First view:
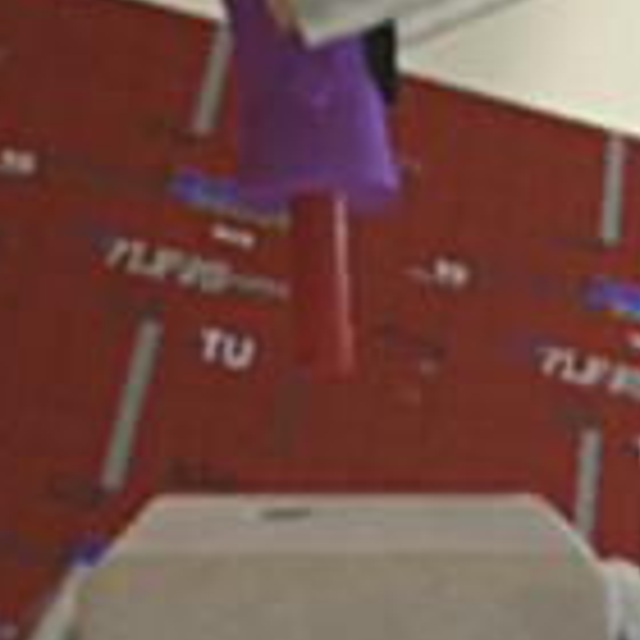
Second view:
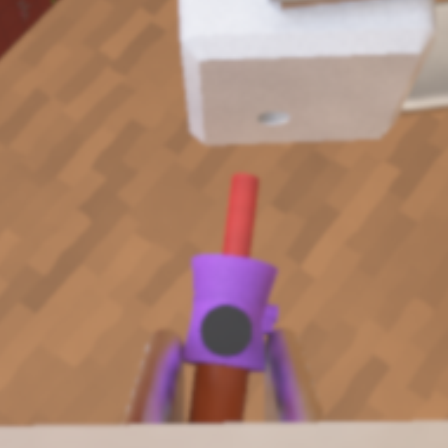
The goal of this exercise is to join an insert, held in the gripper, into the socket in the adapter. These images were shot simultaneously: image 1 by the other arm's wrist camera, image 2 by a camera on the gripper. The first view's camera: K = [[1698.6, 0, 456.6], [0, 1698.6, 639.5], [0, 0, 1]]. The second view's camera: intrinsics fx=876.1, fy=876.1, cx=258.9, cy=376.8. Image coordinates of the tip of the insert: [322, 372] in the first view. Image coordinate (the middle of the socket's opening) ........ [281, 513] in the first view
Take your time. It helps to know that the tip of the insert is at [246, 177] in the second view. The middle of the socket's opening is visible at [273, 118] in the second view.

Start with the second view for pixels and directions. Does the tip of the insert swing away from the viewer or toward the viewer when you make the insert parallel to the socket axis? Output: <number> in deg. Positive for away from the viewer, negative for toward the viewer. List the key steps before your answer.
If it were straight, the insert would be seen about 72° from end-on
It's seen about 74° from end-on
Its tail end leans 74 - 72 = 2° away from the viewer, so its tip points toward the viewer
Answer: 2
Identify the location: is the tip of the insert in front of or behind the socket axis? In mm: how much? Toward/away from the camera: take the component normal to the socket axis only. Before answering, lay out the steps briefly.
The second view: tip at [246, 177], socket at [273, 118]
The first view: tip at [322, 372], socket at [281, 513]
Let g be the gap along the axis, d the offset away from the second view's camera, and s the offset to the right in the second view
s ≈ -4.3 mm
In the second view it looks 7.7 mm out along the axis: 0.93 g + 0.37 d + 0.01 s = 7.7
In the first view it looks 3.1 mm across the axis (right is positive): -1.0 d + 0.02 s = 3.1
Solving: g = 9.6 mm, d = -3.2 mm
Answer: 3.2 mm in front
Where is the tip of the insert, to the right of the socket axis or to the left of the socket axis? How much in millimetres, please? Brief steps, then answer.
Tip at [246, 177], socket at [273, 118]
Gap along the axis ≈ 9.6 mm
Pushed straight in, it lands at [242, 111]
Its miss has a component of 30.2 px to the left
Scale that way ≈ 7.05 px/mm
Offset = 30.2 / 7.05 = 4.3 mm
Answer: 4.3 mm left
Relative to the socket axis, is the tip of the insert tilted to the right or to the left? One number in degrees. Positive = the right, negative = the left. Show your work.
Tip at [246, 177]
30 mm back along its center line: [219, 391]
If it were straight, that would be at [257, 392]
The difference has a component of 38.1 px to the left
At about 7.33 px/mm, that's 38.1 / 7.33 = 5.2 mm
Its tail end leans asin(5.2 / 30) = 10° that way, so its tip points to the right
Answer: 10
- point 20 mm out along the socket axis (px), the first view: [276, 219]
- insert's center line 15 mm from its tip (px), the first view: [313, 160]
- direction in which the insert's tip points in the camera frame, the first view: [0.04, 1.00, 0.04]
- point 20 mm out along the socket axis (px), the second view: [280, 254]
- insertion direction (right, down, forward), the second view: [-0.05, -0.99, 0.10]
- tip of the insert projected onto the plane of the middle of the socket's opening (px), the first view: [324, 505]
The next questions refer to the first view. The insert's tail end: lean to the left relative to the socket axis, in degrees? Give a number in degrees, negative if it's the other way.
2
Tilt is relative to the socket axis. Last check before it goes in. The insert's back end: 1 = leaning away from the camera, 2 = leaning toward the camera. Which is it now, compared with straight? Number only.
1
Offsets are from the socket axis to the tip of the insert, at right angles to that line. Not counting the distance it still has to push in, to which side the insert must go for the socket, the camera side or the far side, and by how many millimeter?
To the camera side, 4.4 mm.
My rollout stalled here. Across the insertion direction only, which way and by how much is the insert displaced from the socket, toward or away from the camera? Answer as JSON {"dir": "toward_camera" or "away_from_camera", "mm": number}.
{"dir": "away_from_camera", "mm": 4.4}
